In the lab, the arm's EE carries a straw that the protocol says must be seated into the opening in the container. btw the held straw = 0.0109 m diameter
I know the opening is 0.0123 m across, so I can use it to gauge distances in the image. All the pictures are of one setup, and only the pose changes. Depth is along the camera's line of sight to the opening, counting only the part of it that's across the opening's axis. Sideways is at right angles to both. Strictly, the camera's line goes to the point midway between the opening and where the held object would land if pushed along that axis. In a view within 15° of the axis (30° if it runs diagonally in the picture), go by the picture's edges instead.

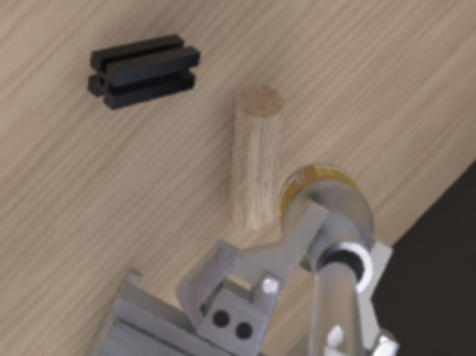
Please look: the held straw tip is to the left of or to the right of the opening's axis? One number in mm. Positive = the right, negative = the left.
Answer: -2.9
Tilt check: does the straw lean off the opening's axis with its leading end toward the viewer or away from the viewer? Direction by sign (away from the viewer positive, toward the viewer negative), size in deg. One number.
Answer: 7
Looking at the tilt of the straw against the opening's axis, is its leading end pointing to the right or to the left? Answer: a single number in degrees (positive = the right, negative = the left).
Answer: 4
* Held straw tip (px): (336, 282)

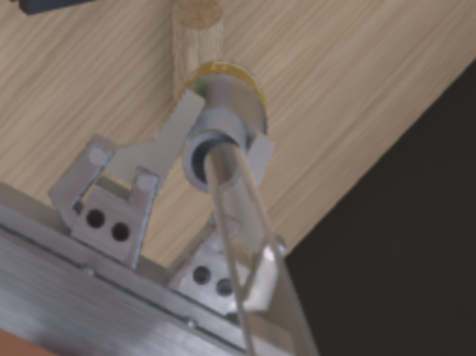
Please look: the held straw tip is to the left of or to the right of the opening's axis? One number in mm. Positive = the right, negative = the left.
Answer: 3.4
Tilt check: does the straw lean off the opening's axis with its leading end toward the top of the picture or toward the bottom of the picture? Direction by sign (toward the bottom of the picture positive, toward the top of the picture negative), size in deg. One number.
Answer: -5
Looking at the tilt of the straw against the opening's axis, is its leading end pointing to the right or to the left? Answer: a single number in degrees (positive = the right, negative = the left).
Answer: -7
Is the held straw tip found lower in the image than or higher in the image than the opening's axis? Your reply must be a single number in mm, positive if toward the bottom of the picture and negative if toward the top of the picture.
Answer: -2.1
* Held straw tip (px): (225, 165)

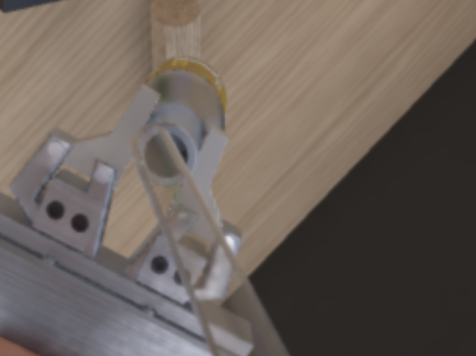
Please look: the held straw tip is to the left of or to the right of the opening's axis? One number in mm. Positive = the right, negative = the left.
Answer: -1.2
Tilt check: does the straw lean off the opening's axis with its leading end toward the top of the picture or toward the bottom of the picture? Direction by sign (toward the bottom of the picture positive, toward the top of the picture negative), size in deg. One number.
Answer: -7
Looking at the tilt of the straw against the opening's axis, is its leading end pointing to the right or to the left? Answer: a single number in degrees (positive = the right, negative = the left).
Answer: -14
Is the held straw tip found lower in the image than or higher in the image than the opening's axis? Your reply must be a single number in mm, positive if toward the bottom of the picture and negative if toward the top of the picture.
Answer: -7.5
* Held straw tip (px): (151, 147)

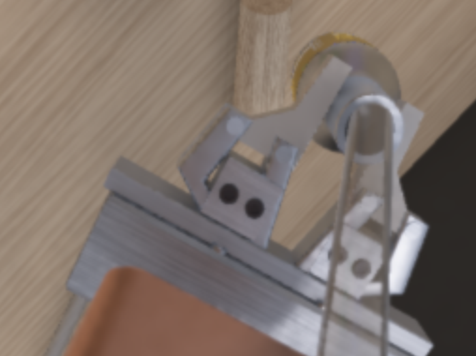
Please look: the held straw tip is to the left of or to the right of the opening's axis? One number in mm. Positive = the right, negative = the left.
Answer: 0.0
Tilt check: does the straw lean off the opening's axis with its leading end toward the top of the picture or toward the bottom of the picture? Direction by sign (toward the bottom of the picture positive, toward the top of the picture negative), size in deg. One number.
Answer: -10
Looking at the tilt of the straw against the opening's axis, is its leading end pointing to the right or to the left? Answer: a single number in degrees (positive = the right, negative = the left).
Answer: 8
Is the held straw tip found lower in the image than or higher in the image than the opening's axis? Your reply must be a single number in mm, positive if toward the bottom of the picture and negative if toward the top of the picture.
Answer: -1.6
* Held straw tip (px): (371, 124)

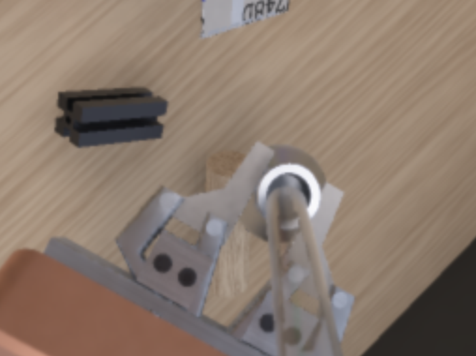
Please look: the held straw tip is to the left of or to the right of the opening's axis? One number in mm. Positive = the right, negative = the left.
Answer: -0.9
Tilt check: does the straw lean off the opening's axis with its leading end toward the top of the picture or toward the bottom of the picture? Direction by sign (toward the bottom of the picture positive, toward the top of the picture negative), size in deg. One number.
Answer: -14
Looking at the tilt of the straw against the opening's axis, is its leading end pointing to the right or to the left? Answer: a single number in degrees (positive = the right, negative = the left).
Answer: 0
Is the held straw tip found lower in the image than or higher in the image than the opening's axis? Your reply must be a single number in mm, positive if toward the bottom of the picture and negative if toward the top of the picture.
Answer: 2.6
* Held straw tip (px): (286, 207)

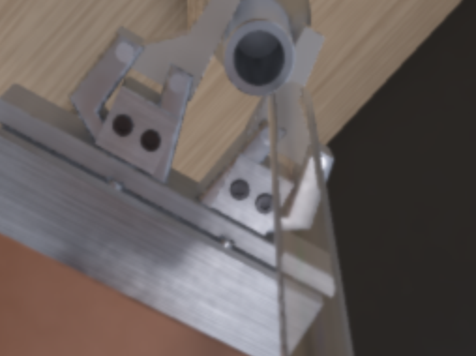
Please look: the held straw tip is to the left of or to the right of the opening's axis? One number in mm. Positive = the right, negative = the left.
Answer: 7.7
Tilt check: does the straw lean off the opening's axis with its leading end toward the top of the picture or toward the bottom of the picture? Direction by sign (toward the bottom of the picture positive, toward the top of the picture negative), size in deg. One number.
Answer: -6
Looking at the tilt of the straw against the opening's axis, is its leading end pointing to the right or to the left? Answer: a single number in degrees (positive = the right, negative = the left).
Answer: 0
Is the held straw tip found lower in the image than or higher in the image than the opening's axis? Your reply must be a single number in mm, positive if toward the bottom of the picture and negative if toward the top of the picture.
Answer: 10.2
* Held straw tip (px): (290, 104)
